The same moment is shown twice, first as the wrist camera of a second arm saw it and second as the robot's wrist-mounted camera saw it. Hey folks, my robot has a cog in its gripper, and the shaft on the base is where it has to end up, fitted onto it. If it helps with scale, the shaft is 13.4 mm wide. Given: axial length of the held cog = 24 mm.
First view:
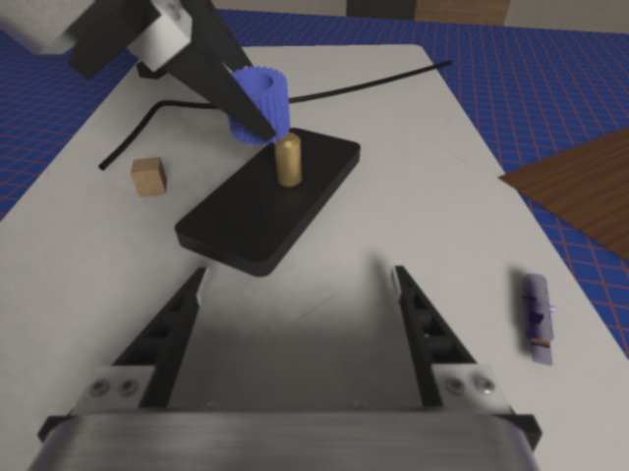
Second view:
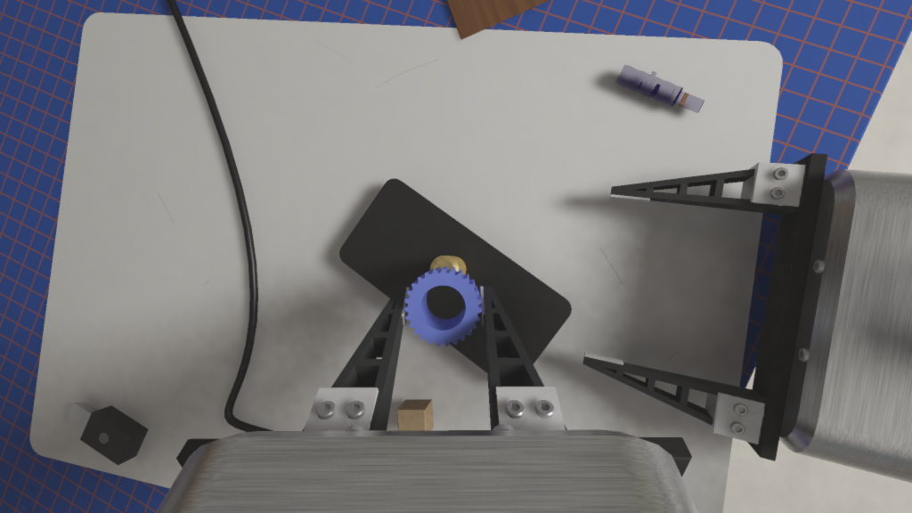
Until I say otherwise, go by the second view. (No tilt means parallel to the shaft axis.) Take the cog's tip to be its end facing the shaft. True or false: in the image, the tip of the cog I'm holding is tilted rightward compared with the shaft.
False
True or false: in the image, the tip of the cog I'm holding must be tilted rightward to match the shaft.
True
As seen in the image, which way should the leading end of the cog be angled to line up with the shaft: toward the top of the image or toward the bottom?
bottom
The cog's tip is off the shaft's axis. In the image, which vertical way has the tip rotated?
Up
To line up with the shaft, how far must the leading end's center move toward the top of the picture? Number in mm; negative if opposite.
12.8
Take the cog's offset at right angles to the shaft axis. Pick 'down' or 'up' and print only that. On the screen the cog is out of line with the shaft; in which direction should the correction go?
up
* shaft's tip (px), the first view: x=286, y=137
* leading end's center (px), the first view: x=260, y=126
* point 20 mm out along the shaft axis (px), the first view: x=284, y=99
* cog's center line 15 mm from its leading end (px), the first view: x=256, y=99
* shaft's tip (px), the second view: x=443, y=270
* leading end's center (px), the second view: x=446, y=299
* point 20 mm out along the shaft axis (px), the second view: x=434, y=270
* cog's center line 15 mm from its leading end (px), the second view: x=444, y=304
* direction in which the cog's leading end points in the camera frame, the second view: [0.02, -0.02, 1.00]
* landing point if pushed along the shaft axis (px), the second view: x=449, y=298
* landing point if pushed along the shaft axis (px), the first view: x=262, y=141
